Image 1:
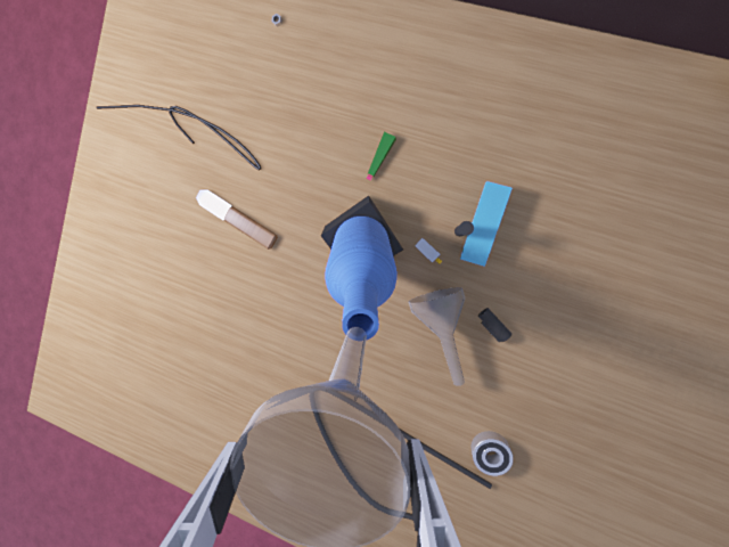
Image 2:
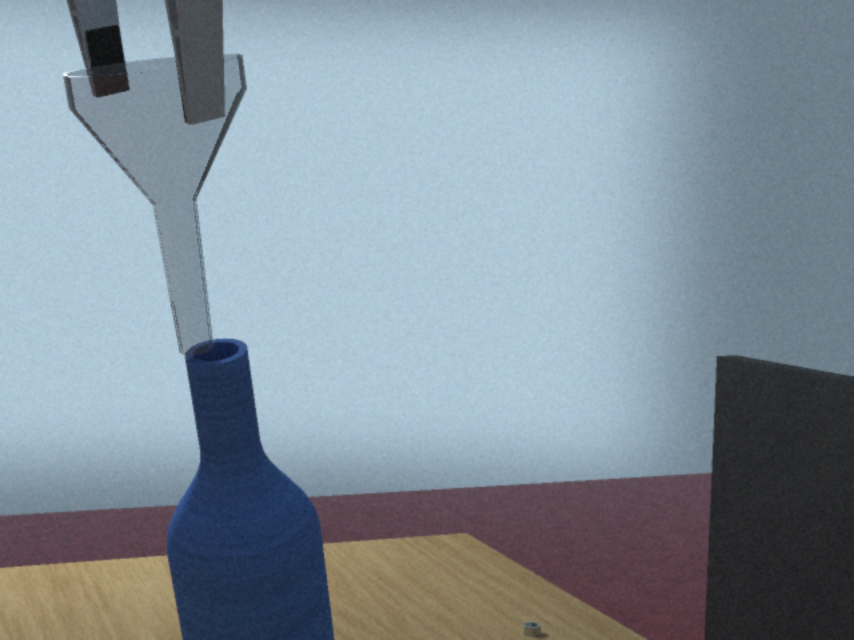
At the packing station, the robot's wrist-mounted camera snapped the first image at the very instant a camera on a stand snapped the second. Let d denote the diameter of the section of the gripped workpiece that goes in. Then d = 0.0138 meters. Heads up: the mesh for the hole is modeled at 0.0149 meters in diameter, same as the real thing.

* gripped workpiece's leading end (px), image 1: (356, 336)
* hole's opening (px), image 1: (360, 325)
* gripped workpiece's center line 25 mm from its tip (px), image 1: (350, 361)
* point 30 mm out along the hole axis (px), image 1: (360, 357)
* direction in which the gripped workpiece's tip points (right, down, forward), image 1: [0.10, -0.30, 0.95]
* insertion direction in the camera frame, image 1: [0.00, -0.36, 0.93]
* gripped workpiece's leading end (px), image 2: (196, 349)
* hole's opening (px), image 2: (216, 351)
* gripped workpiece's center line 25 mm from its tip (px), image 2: (185, 275)
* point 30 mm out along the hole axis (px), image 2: (203, 265)
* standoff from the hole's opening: 1.9 mm
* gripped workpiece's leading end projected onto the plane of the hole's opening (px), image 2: (197, 355)
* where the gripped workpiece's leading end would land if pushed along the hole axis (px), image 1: (356, 334)
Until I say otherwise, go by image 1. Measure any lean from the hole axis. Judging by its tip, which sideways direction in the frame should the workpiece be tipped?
Left
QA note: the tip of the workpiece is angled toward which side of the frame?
Right
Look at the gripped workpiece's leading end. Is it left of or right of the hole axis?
left
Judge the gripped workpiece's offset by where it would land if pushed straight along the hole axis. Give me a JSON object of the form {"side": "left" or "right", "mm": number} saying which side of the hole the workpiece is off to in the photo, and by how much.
{"side": "left", "mm": 2.0}
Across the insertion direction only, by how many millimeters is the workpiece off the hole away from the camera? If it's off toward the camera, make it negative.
+5.8 mm
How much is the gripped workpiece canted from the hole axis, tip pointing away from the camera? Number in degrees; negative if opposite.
3
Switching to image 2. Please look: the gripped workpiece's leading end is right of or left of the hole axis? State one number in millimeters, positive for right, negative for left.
-6.1
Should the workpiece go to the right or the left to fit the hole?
It should go to the right.
